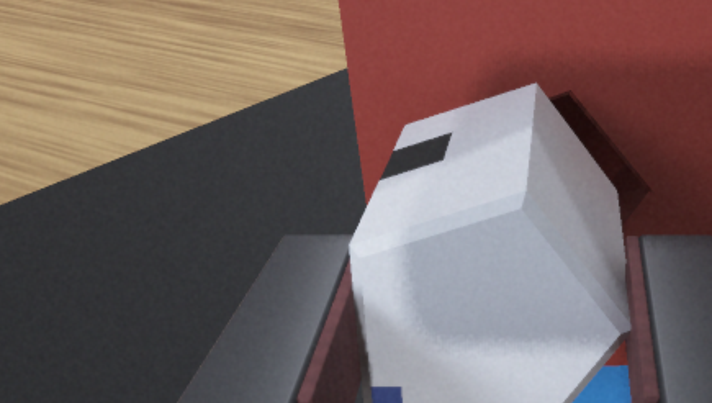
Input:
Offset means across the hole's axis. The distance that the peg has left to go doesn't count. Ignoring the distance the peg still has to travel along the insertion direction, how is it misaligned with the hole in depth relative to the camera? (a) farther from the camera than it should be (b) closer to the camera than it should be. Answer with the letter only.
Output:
b

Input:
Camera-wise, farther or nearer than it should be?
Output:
Nearer

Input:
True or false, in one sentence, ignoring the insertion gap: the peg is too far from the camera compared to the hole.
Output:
False, it is not too far from the camera.

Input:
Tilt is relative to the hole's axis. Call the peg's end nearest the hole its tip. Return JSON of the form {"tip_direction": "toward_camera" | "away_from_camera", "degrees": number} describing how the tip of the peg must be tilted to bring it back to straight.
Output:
{"tip_direction": "toward_camera", "degrees": 3.9}

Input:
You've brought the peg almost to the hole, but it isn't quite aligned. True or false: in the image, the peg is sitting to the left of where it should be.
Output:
True

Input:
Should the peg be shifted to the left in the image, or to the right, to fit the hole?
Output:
It should be shifted to the right.

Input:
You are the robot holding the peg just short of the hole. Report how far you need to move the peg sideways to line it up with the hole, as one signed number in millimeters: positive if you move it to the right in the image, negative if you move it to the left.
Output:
+5.2 mm

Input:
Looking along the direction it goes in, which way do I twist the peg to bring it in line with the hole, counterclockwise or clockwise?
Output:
Twist it 2.2° counterclockwise.

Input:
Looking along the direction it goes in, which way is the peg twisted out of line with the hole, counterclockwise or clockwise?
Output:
It's twisted 2.2° clockwise out of line.

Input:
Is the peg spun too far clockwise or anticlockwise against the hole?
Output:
clockwise
